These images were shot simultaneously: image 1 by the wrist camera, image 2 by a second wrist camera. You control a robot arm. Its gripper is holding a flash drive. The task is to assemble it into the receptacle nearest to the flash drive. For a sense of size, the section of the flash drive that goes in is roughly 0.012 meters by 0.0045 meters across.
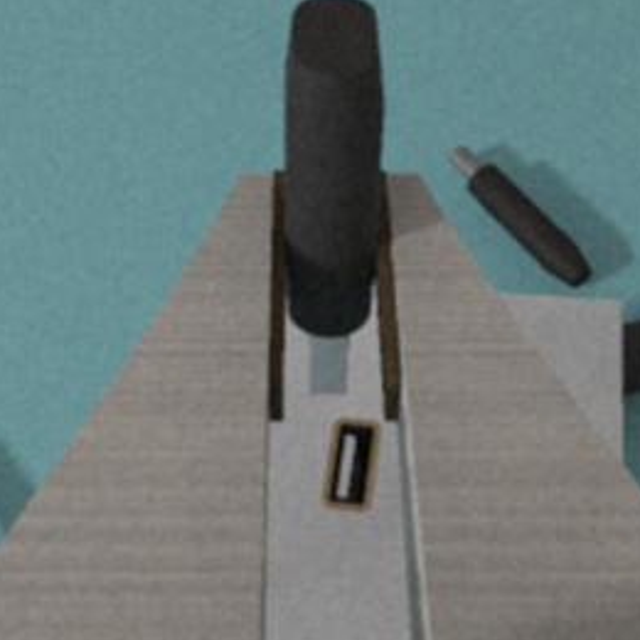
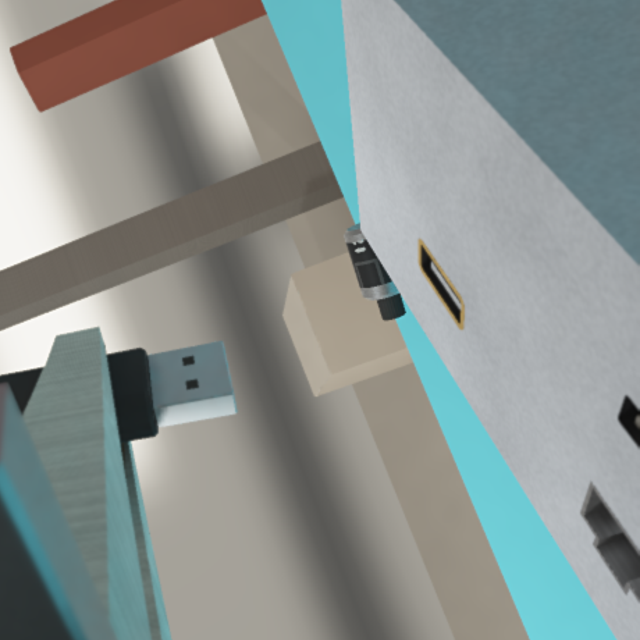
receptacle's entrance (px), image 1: (351, 463)
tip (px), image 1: (326, 356)
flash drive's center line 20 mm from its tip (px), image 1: (329, 239)
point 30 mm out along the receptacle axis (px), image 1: (333, 351)
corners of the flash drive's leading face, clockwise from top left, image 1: (308, 319), (344, 319), (346, 396), (308, 396)
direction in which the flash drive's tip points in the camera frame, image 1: [0.00, 0.72, 0.69]
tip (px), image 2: (230, 376)
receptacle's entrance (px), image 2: (440, 283)
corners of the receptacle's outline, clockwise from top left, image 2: (421, 242), (461, 302), (460, 325), (421, 266)
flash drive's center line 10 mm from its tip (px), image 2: (164, 388)
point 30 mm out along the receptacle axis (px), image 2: (243, 355)
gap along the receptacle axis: 33 mm
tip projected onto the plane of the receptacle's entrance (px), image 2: (449, 296)
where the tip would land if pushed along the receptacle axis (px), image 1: (348, 480)
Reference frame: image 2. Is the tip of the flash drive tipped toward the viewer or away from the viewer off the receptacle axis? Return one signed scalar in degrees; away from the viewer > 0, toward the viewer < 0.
-1
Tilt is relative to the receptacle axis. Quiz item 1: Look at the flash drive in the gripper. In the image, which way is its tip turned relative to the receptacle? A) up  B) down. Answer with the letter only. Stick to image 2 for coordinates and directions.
B
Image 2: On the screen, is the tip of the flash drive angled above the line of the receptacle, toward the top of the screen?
No
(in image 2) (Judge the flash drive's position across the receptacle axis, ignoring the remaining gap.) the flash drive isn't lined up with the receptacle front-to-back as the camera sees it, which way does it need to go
back, away from the camera
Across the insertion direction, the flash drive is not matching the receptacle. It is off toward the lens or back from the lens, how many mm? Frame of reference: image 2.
Toward the lens, 2 mm.
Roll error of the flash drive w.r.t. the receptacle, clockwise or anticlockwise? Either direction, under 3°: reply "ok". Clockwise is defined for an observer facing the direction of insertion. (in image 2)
anticlockwise
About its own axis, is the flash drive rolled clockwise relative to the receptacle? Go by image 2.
no
